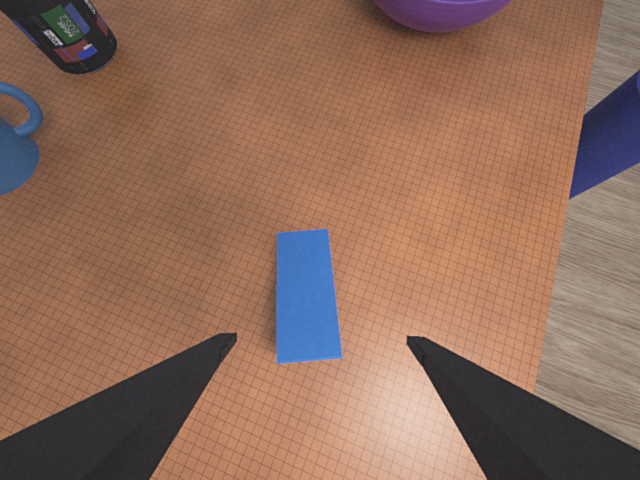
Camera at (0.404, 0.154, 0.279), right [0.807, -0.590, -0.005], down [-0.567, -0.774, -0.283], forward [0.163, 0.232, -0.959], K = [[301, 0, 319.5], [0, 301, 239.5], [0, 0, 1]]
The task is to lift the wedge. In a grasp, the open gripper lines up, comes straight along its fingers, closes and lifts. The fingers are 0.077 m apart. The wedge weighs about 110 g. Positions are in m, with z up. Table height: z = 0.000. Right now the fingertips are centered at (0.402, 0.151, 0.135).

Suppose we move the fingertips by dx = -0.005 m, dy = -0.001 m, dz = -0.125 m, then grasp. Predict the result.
It's held firmly, and lifts cleanly.
